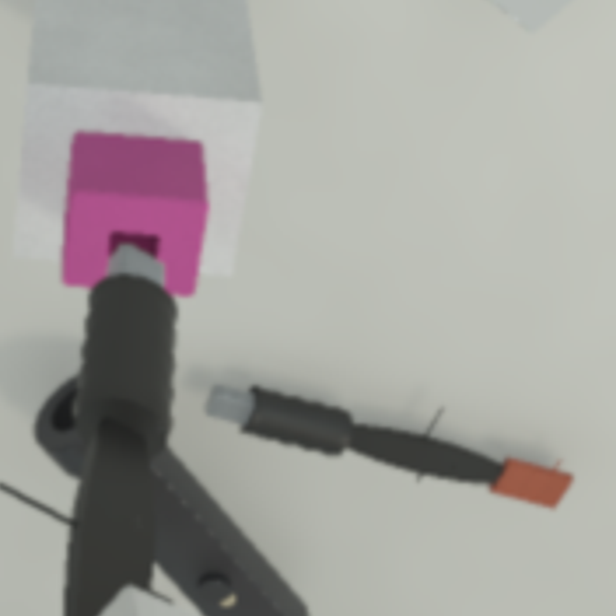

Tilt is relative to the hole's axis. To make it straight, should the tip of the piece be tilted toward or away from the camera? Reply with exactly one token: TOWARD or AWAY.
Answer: AWAY
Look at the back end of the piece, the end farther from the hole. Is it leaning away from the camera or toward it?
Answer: Away
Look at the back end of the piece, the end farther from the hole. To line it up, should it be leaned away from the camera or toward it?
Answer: Toward it
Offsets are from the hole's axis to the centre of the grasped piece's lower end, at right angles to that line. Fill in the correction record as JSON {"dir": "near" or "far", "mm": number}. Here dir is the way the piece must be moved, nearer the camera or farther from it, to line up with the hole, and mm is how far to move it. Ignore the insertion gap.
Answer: {"dir": "far", "mm": 5.9}
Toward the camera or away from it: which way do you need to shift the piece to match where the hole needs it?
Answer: Away
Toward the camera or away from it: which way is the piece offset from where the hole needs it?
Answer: Toward
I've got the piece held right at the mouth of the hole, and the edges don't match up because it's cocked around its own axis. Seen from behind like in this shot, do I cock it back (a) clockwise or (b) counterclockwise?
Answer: b
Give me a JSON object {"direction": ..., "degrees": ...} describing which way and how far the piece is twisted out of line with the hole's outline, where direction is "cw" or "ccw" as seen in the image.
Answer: {"direction": "cw", "degrees": 27}
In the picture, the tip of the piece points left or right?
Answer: right
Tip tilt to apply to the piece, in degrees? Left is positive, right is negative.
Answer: +4°
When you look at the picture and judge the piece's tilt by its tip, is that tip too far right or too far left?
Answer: The tip is too far right.
